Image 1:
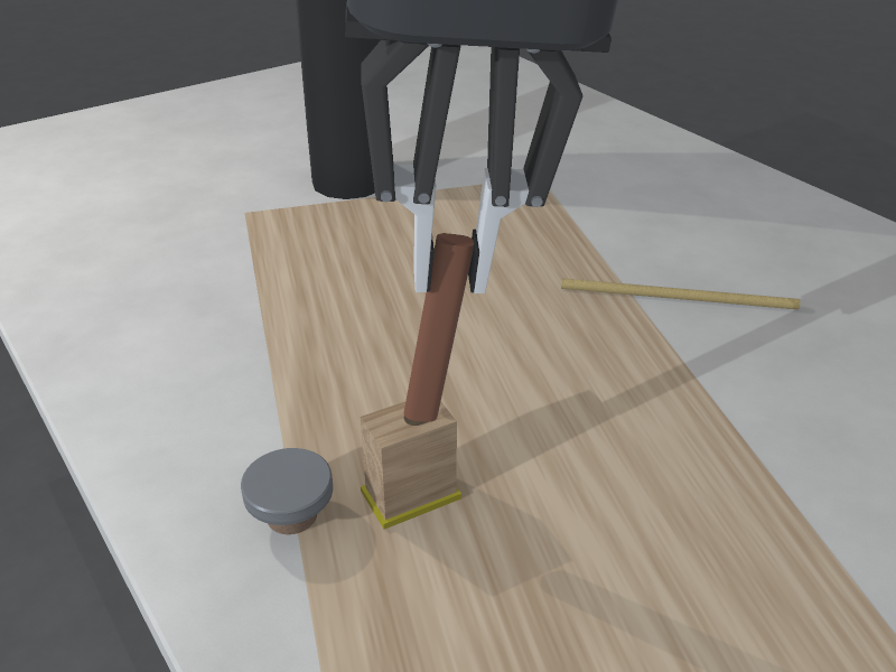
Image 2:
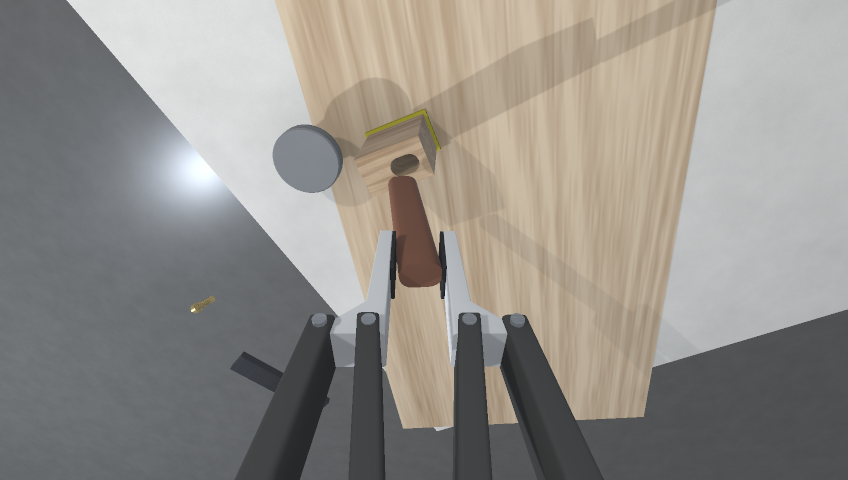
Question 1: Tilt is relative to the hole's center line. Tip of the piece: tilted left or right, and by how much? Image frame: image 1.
Left by 10°

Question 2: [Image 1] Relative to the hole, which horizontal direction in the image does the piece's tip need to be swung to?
Right

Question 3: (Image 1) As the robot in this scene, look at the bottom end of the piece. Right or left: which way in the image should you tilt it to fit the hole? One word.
right

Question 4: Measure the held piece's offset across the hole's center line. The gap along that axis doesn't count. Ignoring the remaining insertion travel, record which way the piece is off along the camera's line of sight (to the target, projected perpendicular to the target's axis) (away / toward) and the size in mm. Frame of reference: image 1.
Toward, 8.9 mm

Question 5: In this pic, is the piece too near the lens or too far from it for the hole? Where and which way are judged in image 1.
Too near

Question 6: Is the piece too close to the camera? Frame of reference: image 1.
Yes.

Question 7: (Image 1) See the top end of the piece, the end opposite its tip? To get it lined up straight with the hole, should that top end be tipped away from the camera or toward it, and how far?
Toward the camera, 3 degrees.

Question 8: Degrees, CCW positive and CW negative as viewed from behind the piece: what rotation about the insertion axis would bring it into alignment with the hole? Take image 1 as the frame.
23°
